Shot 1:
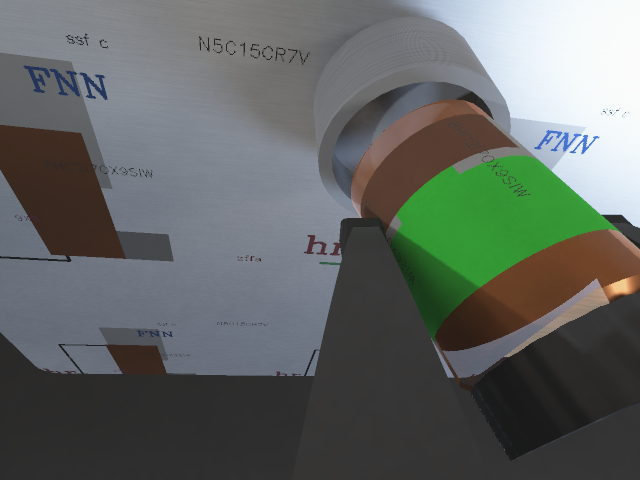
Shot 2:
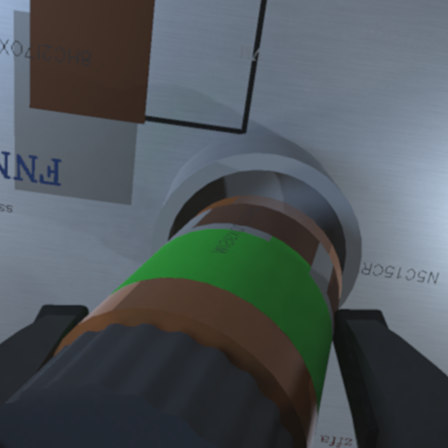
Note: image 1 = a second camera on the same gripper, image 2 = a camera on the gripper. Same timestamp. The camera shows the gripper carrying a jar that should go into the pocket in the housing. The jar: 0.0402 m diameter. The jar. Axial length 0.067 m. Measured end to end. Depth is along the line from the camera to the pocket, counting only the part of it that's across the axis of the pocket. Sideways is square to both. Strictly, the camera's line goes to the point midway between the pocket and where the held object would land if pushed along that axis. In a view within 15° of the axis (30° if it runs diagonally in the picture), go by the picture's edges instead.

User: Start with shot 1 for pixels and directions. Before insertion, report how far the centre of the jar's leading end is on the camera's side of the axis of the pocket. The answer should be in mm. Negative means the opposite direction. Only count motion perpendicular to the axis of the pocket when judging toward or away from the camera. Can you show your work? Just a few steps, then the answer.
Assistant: Shot 1: leading end at (416, 165), pocket at (411, 157)
Shot 2: leading end at (257, 272), pocket at (255, 257)
Let g be the gap along the axis, d the offset away from shot 1's camera, and s the offset to the right in shot 1
s ≈ 0.6 mm
In shot 1 it looks 2.5 mm out along the axis: 0.67 g + 0.75 d = 2.5
In shot 2 it looks 3.7 mm out along the axis: 0.41 g - 0.86 d + 0.29 s = 3.7
Solving: g = 5.4 mm, d = -1.5 mm
So: +1.5
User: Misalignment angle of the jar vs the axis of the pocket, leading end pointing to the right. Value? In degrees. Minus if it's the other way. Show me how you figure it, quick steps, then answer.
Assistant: Leading end at (416, 165)
50 mm back along its center line: (544, 323)
If it were straight, that would be at (473, 337)
The difference has a component of 74.9 px to the right
At about 5.67 px/mm, that's 74.9 / 5.67 = 13.2 mm
Its back end leans asin(13.2 / 50) = 15° that way, so its leading end points to the left
So: -15
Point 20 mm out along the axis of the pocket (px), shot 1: (428, 208)
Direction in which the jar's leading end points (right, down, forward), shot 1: [-0.33, -0.73, 0.59]
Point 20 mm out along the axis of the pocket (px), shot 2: (260, 296)
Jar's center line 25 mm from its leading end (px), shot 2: (226, 327)
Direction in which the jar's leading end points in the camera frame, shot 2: [0.30, -0.33, 0.89]
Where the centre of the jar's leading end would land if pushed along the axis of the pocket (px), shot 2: (256, 263)
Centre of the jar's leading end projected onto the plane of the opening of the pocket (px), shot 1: (412, 152)
